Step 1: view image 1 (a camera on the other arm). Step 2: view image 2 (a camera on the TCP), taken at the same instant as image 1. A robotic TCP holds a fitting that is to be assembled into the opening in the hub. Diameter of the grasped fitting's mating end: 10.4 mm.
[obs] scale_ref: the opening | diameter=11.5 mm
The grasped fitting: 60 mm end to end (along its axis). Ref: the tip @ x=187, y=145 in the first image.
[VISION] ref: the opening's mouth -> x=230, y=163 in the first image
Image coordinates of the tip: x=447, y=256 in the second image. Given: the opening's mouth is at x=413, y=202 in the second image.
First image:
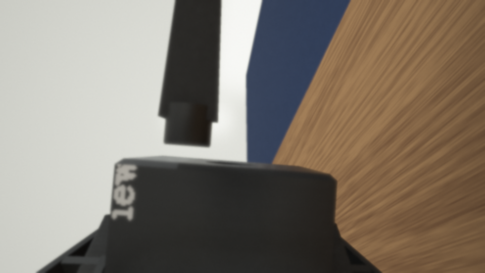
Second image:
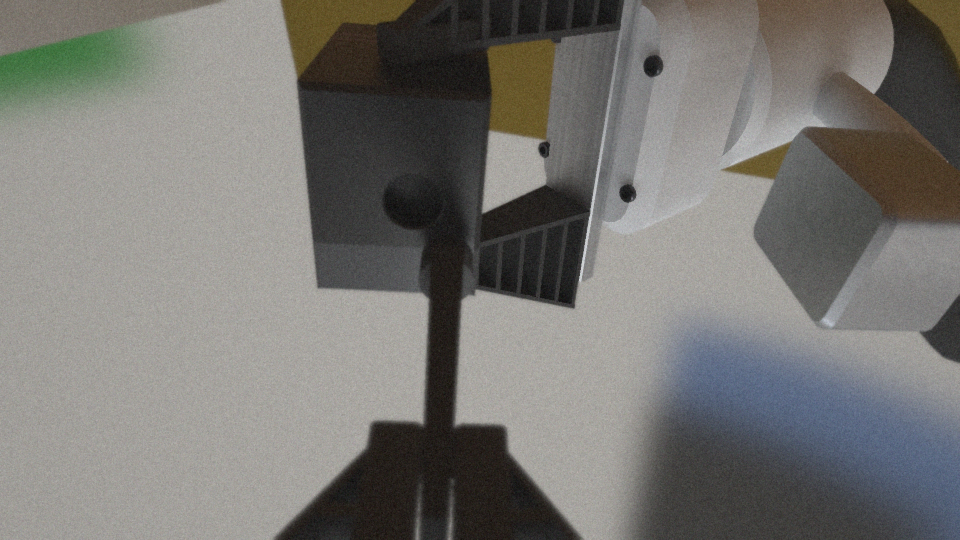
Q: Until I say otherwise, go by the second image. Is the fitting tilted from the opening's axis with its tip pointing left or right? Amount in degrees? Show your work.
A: Tip at x=447, y=256
50 mm back along its center line: x=437, y=464
If it were straight, that would be at x=437, y=464
The difference has a component of 0.0 px right
At about 7.66 px/mm, that's 0.0 / 7.66 = 0.0 mm
Its rear end leans asin(0.0 / 50) = 0° that way
Answer: 0°
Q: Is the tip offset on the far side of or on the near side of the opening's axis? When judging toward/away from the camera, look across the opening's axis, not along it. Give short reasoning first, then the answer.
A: The second image: tip at x=447, y=256, opening at x=413, y=202
The first image: tip at x=187, y=145, opening at x=230, y=163
Let g be the gap along the axis, d the offset away from the second image's camera, and s the offset to the right in the second image
s ≈ 7.7 mm
In the second image it looks 9.4 mm out along the axis: 0.47 g + 0.88 d - 0.06 s = 9.4
In the first image it looks 3.2 mm out along the axis: 1.0 g - 0.05 s = 3.2
Solving: g = 3.6 mm, d = 9.3 mm
Answer: Far side
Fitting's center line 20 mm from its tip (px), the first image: x=194, y=57
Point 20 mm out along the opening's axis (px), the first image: x=236, y=83
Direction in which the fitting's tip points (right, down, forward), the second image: [-0.02, -0.56, 0.83]
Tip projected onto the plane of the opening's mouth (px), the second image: x=447, y=247
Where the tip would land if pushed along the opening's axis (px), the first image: x=185, y=161
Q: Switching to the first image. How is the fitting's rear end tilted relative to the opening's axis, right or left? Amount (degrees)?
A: 0°
